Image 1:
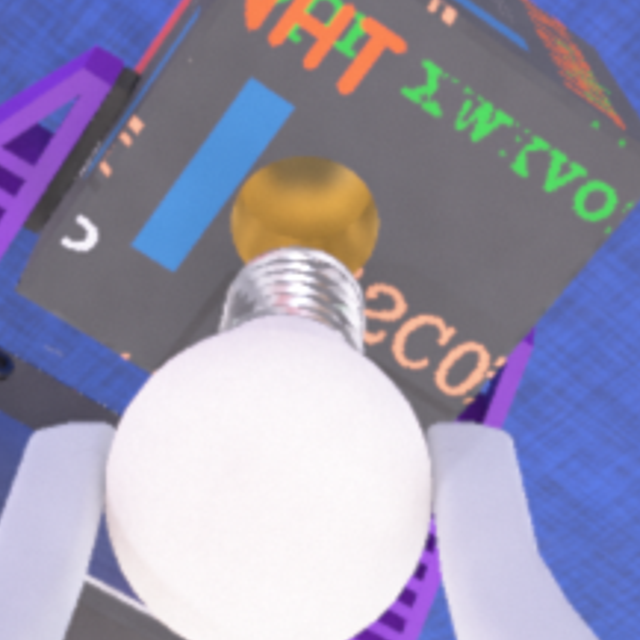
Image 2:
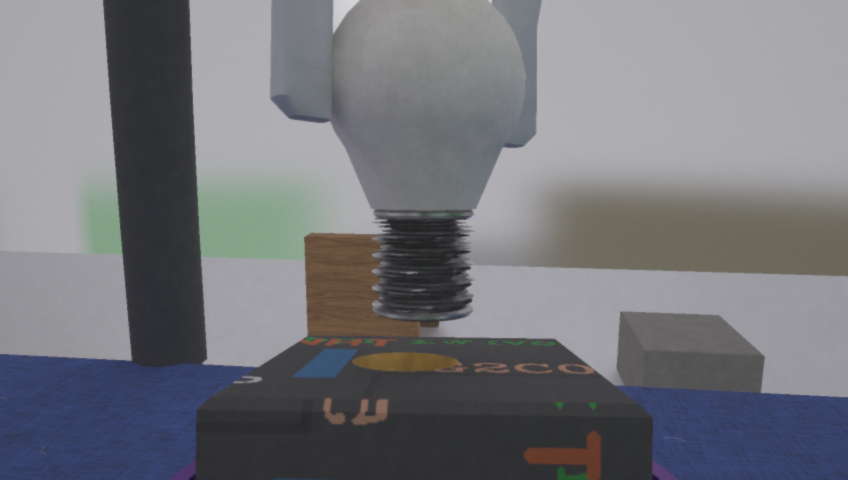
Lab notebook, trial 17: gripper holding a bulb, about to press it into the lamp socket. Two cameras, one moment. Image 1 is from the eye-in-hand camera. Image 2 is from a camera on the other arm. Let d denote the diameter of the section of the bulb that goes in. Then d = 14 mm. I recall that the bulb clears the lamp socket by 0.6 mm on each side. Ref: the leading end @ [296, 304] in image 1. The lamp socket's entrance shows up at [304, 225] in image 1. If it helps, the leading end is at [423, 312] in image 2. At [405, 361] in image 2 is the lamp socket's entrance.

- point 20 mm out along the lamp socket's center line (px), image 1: [302, 309]
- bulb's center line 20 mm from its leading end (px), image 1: [279, 418]
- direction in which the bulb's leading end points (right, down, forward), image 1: [0.06, -0.44, 0.90]
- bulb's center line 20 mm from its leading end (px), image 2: [423, 163]
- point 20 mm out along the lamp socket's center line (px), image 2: [407, 221]
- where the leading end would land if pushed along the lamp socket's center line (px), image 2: [422, 367]
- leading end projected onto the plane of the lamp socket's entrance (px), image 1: [298, 274]
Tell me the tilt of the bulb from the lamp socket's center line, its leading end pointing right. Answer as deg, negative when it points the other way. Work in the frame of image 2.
0
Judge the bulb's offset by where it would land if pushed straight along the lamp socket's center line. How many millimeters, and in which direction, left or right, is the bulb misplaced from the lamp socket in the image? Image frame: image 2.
2.4 mm, right
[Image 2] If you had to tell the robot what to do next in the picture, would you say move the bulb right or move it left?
I'd say move it left.
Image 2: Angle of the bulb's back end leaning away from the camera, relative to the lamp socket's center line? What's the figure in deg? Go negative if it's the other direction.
-5
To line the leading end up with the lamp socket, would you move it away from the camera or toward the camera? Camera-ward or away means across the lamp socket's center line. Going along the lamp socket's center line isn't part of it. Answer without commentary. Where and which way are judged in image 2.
away
